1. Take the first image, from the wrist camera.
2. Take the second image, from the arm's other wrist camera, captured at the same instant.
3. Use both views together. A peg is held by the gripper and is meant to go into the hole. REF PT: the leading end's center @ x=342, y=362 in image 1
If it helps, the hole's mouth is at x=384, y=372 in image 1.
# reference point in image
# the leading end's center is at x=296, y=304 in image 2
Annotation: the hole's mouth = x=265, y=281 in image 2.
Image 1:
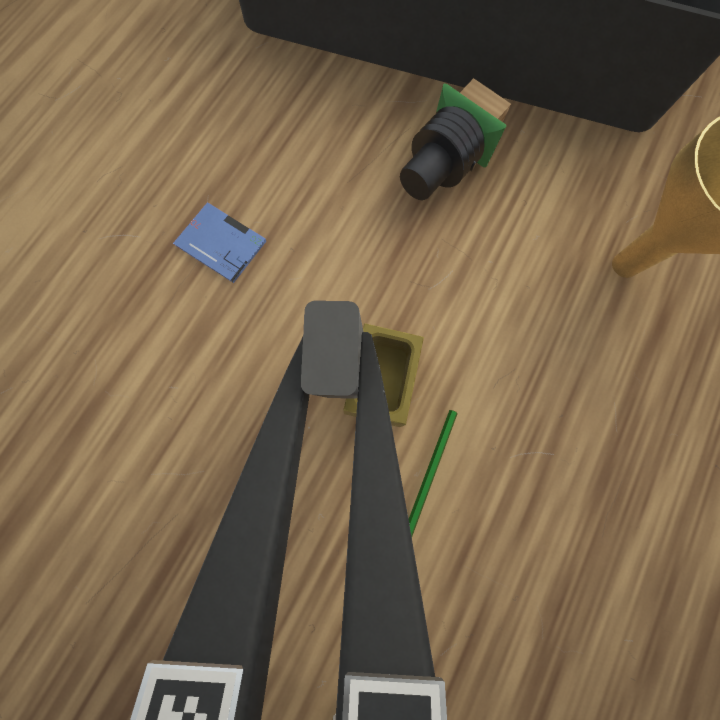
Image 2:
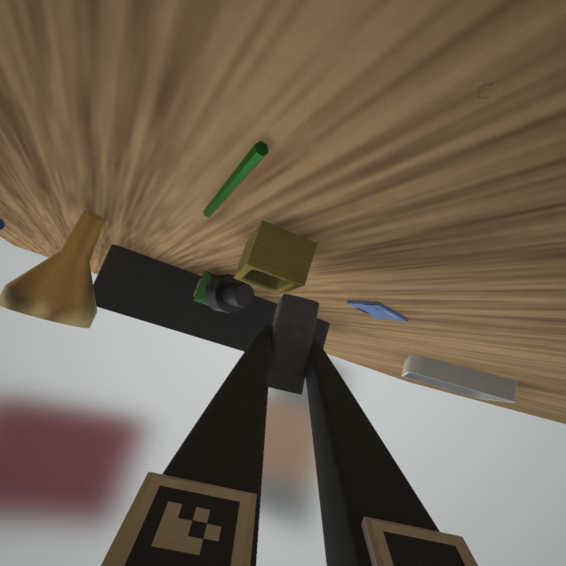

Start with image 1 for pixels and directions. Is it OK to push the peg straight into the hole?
Not yet. Tilt the peg's back end 4° to the right and 5° toward the top of the picture, pivoting on its leading end. Roll it 11° clockwise, as seen from its back end. Move the peg 15.6 mm to the right and 2.8 mm toward the bottom of the picture. Then slide it straight in.
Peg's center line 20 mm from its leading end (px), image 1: x=336, y=354
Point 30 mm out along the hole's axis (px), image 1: x=392, y=353
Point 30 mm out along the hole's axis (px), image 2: x=242, y=351
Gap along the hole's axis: 4.9 mm
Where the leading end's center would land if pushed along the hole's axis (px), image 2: x=299, y=294
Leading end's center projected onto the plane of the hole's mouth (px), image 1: x=342, y=364
